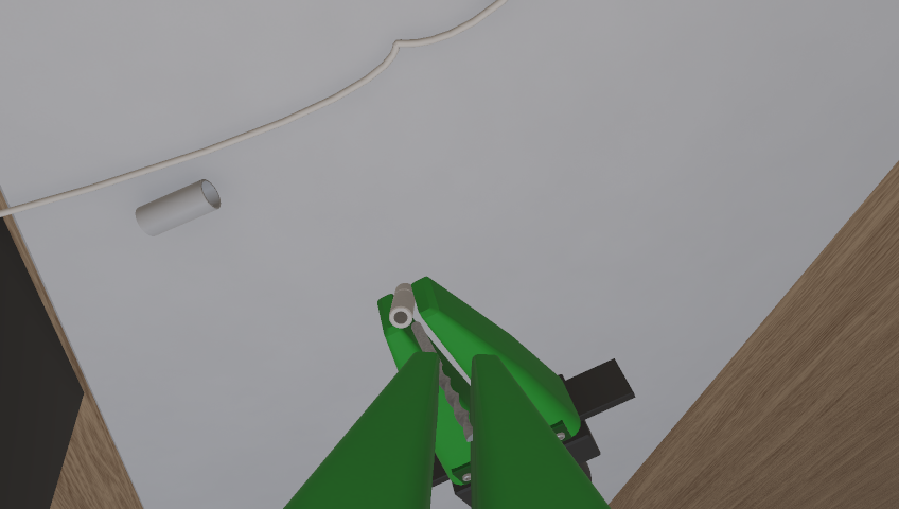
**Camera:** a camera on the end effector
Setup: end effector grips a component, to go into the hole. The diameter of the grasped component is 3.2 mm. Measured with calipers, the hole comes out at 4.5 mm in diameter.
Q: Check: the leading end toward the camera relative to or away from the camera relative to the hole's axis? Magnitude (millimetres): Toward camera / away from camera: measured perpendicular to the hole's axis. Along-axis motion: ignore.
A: Toward, 3 mm
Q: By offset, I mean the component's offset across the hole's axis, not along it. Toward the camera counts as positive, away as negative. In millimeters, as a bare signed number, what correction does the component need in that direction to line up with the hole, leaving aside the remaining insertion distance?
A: -3
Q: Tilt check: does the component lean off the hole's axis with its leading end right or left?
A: Left
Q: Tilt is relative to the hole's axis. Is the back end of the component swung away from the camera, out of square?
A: No
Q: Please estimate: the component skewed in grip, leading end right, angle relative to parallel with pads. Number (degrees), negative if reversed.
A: -15.8
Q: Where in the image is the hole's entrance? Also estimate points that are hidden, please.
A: (400, 317)
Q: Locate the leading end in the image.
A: (416, 326)
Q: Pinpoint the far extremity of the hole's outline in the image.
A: (399, 323)
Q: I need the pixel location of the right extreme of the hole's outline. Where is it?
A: (407, 318)
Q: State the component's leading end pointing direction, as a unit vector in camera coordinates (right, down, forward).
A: [-0.25, -0.26, 0.93]
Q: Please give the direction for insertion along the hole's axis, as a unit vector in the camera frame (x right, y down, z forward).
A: [-0.01, -0.28, 0.96]
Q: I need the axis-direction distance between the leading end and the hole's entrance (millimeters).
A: 12 mm
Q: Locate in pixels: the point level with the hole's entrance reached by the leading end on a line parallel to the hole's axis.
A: (417, 311)
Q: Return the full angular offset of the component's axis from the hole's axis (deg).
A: 14.1 degrees
